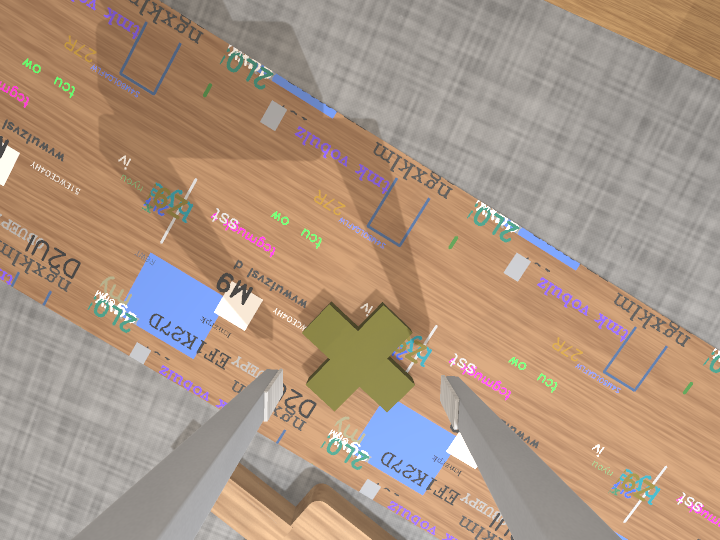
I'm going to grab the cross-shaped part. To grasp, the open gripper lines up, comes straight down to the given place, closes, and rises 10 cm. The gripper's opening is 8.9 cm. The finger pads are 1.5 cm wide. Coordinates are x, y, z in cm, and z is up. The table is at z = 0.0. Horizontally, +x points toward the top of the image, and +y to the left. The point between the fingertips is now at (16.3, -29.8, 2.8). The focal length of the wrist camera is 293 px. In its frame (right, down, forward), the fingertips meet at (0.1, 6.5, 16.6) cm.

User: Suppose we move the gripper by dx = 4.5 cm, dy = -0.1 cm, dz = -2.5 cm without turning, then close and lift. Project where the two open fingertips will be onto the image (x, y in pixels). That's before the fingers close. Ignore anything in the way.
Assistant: (294, 295) and (433, 300)

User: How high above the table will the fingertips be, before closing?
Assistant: 0.3 cm

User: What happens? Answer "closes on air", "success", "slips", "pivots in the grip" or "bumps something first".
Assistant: slips

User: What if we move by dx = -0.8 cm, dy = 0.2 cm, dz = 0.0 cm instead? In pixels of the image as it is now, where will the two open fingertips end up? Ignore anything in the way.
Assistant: (279, 395) and (436, 401)

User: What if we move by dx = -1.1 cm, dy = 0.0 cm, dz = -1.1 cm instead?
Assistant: (288, 389) and (435, 395)

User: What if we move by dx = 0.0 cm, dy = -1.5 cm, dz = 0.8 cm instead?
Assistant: (306, 388) and (471, 394)

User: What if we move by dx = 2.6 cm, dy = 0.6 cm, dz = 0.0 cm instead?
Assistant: (271, 335) and (430, 341)

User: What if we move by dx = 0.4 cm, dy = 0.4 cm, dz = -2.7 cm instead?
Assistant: (287, 356) and (423, 361)

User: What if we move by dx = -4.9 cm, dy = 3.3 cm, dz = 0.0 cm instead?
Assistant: (228, 462) and (380, 469)
